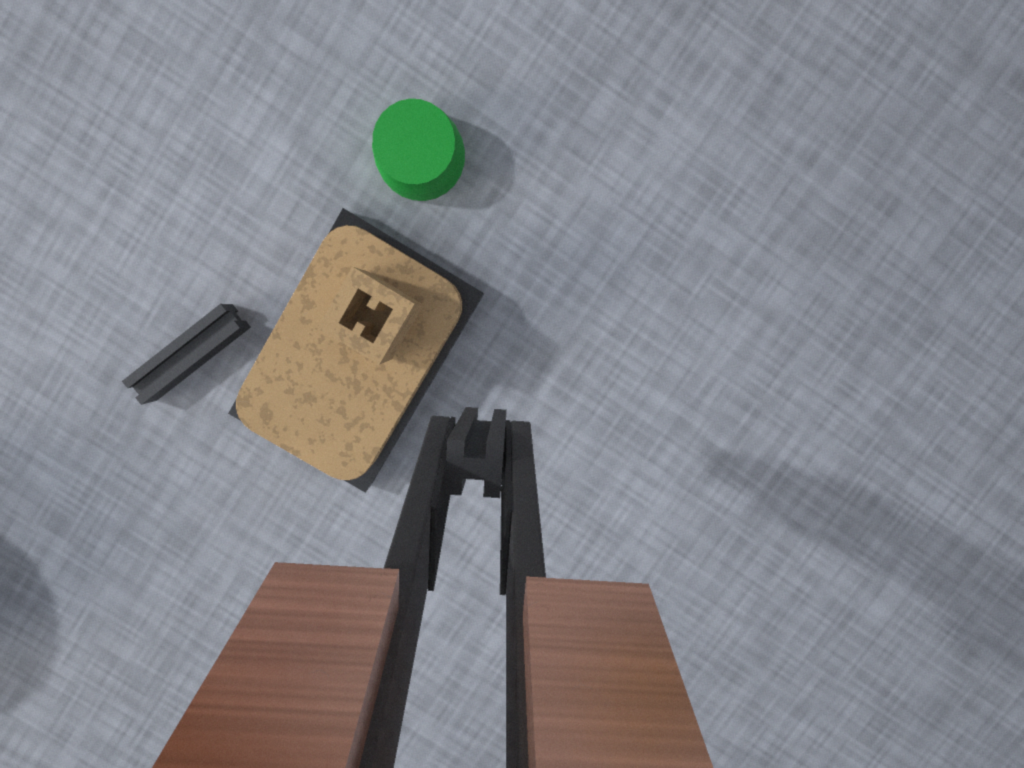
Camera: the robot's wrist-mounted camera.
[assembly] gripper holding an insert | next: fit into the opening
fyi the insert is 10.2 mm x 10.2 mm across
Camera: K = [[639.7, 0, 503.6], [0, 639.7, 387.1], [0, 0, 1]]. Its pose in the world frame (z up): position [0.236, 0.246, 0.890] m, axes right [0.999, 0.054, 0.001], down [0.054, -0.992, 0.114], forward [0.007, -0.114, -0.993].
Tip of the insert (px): (485, 428)
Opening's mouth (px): (365, 316)
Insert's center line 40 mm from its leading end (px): (475, 464)
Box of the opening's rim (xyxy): [339, 290, 392, 341]
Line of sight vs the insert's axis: 10°
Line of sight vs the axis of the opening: 12°

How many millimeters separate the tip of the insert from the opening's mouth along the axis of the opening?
Hard to tell from nearly end-on: roughly 22 to 42 mm. A side view would help.
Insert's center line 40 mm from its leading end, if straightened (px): (478, 466)

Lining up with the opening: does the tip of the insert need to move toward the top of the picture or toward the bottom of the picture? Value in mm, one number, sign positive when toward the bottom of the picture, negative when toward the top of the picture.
-27.9

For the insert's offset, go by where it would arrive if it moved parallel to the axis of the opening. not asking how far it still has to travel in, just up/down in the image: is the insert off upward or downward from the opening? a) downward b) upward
a

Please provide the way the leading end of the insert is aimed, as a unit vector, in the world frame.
[0.02, -0.01, -1.00]

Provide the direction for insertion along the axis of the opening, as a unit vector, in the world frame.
[0.00, 0.00, -1.00]

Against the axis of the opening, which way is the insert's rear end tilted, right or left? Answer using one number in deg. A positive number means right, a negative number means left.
-1

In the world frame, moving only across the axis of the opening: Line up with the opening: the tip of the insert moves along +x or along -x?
-x

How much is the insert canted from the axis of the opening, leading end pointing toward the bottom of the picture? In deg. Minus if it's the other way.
1

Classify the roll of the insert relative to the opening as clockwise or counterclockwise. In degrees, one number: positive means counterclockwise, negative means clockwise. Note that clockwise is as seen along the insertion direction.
27

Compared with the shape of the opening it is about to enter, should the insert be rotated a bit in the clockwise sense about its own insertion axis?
Yes

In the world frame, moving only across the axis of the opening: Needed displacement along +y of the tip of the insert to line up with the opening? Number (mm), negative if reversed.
25.9
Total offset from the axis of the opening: 45.0 mm
